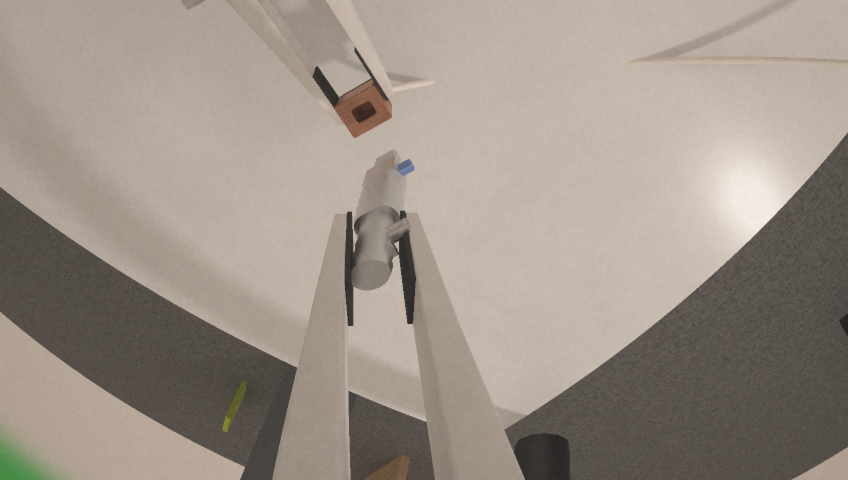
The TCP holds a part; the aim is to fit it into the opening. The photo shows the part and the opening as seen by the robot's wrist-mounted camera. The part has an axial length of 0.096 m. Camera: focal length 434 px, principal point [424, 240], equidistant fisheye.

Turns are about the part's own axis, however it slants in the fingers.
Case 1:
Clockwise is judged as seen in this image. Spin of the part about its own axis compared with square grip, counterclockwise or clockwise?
Counterclockwise
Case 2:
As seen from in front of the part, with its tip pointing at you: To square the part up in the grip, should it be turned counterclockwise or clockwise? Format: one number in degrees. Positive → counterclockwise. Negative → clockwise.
31
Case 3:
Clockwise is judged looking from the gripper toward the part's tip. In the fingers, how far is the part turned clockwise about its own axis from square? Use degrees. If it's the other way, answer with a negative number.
-31
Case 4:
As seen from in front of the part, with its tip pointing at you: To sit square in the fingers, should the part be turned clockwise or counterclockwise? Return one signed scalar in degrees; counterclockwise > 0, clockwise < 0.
31
